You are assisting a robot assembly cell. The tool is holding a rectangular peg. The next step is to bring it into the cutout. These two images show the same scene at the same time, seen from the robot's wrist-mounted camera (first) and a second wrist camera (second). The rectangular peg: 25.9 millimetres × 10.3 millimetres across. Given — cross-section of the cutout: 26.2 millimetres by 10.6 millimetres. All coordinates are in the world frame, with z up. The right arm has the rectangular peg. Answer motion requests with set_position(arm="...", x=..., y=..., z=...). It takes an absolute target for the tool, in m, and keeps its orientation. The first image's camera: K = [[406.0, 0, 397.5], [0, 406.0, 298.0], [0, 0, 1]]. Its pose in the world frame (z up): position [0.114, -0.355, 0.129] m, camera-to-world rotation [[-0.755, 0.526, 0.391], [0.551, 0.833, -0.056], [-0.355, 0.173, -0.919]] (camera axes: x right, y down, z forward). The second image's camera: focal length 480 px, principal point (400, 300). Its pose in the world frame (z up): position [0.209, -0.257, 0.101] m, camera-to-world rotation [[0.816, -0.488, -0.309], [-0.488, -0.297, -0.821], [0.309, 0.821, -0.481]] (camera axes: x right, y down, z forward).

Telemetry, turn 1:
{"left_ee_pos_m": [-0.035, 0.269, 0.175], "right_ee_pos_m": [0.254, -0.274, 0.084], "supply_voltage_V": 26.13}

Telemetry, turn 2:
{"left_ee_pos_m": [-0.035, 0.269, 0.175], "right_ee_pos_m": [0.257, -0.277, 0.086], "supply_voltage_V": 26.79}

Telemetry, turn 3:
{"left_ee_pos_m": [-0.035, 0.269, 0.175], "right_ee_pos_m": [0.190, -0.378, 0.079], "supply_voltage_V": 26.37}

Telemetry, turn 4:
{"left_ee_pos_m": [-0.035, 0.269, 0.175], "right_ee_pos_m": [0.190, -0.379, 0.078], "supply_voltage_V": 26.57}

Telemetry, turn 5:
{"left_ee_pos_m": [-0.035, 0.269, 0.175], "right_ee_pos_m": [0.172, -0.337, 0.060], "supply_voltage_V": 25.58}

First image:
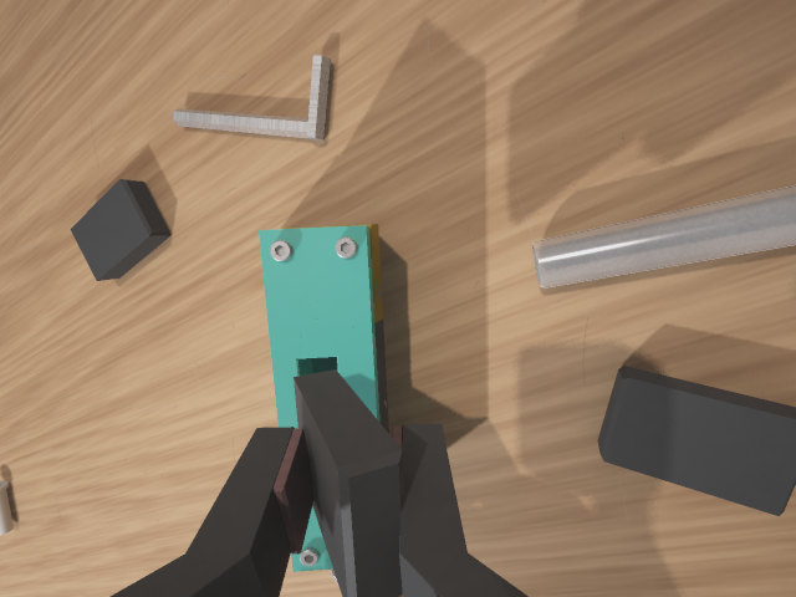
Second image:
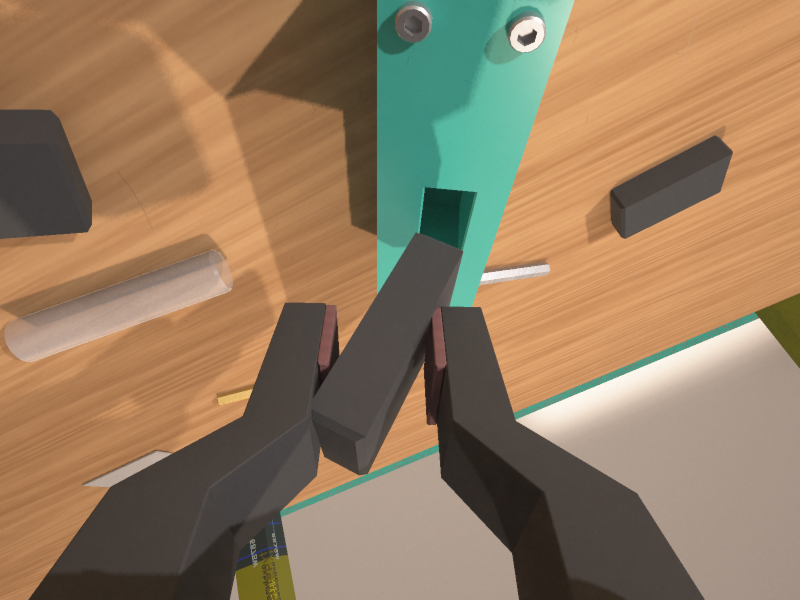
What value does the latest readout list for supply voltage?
25.58 V
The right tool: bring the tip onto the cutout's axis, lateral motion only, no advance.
set_position(arm="right", x=0.173, y=-0.337, z=0.060)
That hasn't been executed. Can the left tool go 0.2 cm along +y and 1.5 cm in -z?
set_position(arm="left", x=-0.035, y=0.271, z=0.160)
